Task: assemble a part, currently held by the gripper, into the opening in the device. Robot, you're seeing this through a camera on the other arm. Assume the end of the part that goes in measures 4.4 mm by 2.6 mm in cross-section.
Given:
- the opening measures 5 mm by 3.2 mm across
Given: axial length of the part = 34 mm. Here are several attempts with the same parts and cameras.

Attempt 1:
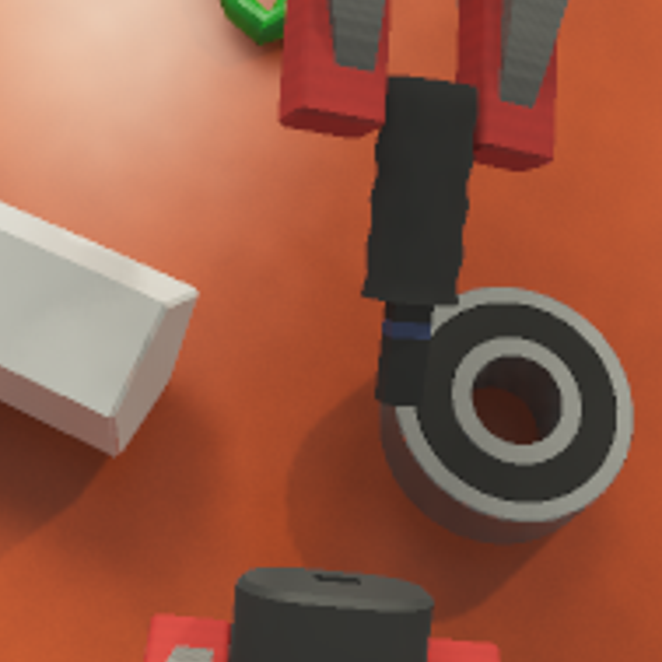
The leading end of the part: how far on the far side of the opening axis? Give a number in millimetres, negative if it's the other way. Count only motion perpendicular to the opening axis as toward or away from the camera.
-1
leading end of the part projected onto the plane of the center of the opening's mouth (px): x=379, y=585
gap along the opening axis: 20 mm

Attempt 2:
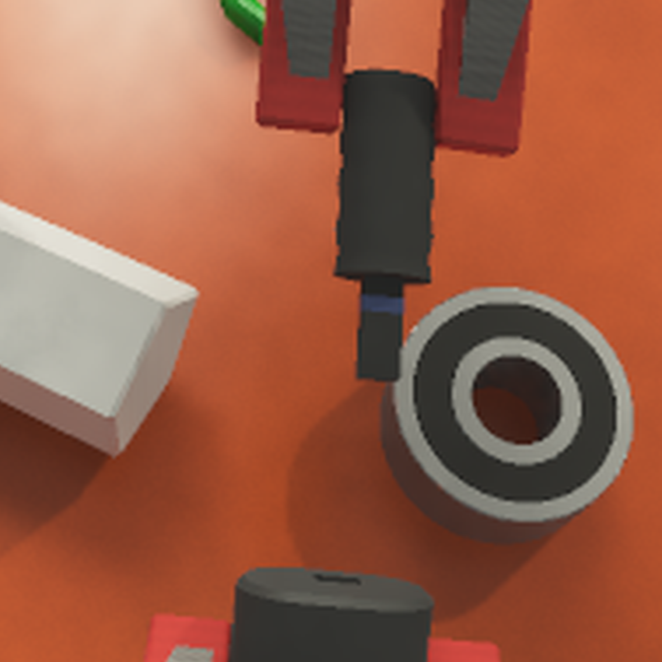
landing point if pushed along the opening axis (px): x=357, y=581
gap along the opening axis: 22 mm

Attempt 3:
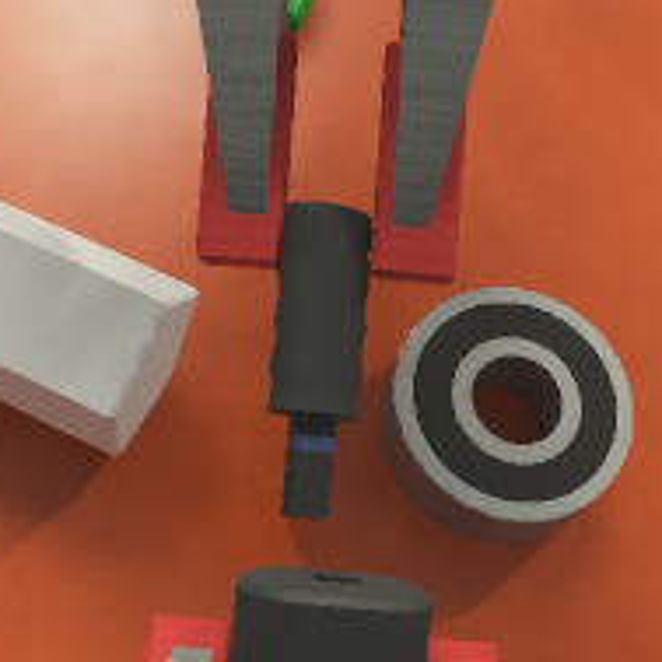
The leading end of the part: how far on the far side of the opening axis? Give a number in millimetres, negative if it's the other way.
-1
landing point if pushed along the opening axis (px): x=298, y=578
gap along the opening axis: 6 mm

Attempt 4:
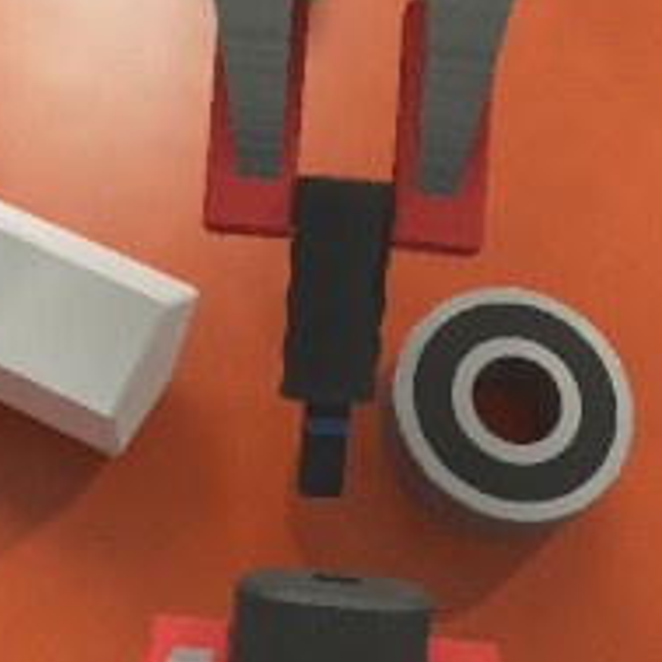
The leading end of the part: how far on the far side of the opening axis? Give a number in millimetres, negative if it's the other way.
+1
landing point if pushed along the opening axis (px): x=310, y=574
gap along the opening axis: 9 mm
